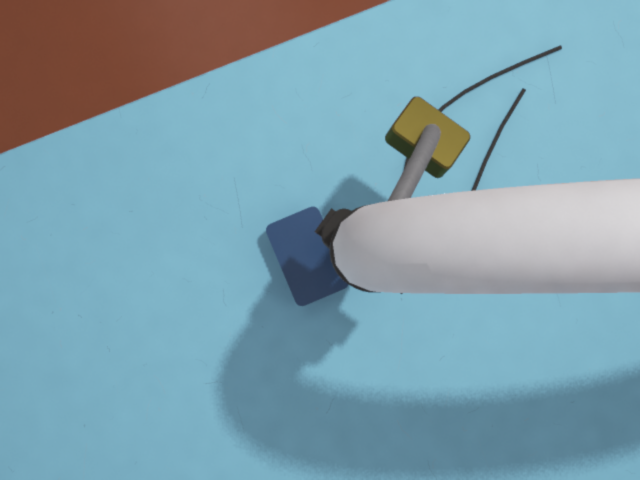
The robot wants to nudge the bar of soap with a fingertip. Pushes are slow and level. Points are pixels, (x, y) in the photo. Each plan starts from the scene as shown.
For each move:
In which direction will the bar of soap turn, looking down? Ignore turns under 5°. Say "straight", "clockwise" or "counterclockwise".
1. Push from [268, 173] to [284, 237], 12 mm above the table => counterclockwise
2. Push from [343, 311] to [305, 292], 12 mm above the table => clockwise
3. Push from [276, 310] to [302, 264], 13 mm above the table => counterclockwise
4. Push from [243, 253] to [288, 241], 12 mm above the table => clockwise
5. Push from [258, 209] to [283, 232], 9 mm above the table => straight
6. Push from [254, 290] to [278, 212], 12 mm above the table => clockwise
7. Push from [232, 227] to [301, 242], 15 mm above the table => clockwise
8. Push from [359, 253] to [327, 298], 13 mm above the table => clockwise
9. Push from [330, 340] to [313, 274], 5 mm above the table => straight
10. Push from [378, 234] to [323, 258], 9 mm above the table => clockwise
